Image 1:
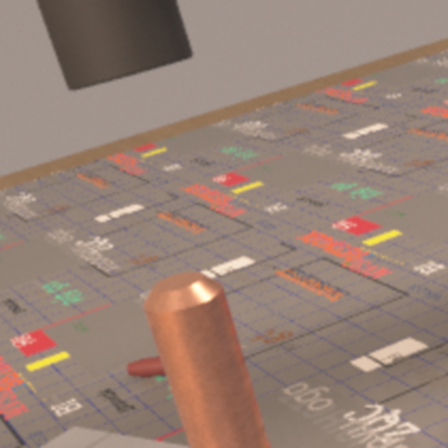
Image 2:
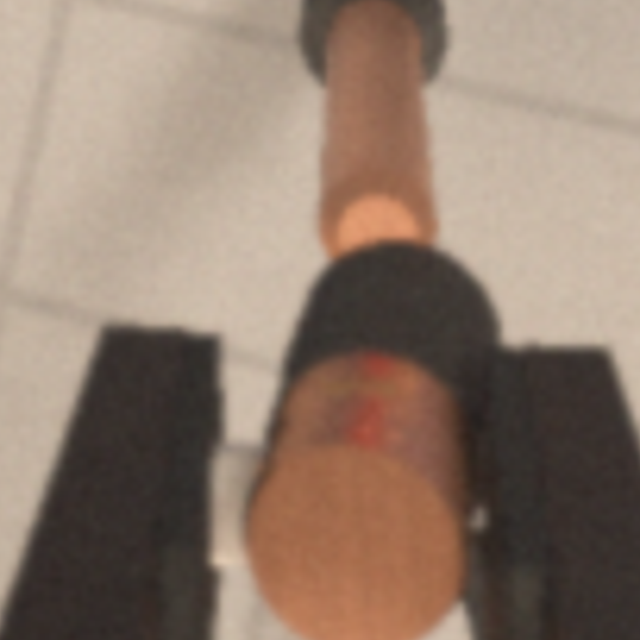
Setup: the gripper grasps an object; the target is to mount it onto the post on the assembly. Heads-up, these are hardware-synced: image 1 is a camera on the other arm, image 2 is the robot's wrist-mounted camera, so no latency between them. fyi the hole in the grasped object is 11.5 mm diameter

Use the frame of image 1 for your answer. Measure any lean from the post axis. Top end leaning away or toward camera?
away

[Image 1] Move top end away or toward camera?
toward

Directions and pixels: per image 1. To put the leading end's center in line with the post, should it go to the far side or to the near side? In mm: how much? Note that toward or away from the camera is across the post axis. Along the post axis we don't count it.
0 mm
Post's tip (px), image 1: [178, 281]
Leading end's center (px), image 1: [131, 74]
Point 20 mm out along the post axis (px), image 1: [130, 128]
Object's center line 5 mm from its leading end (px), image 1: [117, 30]
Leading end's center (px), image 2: [400, 337]
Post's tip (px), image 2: [377, 233]
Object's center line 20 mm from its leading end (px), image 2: [378, 435]
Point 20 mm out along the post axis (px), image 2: [379, 324]
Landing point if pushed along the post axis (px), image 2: [394, 217]
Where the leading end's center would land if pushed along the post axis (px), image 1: [194, 276]
